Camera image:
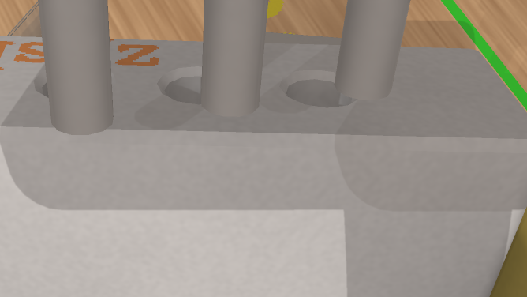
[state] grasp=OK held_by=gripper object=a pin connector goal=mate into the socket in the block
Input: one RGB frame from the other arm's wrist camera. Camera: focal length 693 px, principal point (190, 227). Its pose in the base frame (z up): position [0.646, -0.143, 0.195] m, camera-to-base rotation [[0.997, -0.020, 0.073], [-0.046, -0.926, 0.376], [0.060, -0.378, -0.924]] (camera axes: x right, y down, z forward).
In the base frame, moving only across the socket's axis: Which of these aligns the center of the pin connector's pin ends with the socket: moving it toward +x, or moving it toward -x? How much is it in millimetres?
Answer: -x, 1.5 mm
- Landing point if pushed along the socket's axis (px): (226, 146)
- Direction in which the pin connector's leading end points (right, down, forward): [-0.02, 0.80, 0.60]
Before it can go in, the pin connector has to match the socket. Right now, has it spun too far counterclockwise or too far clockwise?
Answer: counterclockwise
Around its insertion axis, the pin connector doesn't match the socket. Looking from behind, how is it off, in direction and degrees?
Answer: Counter-clockwise by 16°
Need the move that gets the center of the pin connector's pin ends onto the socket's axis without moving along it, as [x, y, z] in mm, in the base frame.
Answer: [-1.5, 10.0, -5.6]
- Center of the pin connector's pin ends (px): (229, 103)
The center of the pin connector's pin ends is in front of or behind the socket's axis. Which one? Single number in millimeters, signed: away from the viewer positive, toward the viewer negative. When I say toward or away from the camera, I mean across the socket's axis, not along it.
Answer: -11.2
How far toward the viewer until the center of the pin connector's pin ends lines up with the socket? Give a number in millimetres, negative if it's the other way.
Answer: -11.2
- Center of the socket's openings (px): (198, 84)
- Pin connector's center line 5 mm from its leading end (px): (233, 44)
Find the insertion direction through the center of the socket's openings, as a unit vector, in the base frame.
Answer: [0.00, -0.49, -0.87]
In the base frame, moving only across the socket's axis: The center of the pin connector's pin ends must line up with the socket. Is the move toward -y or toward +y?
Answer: +y
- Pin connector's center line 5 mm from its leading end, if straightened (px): (233, 44)
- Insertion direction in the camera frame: [-0.03, 0.78, 0.62]
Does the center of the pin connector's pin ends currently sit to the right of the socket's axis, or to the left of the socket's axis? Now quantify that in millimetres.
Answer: Right, 2.9 mm
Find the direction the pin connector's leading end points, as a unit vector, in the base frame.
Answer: [0.01, -0.51, -0.86]
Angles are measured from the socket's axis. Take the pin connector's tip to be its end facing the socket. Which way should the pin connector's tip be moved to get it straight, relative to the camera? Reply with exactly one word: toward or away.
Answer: away
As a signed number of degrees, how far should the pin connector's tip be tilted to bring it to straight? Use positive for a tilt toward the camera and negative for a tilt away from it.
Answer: -2°
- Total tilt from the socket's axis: 2°
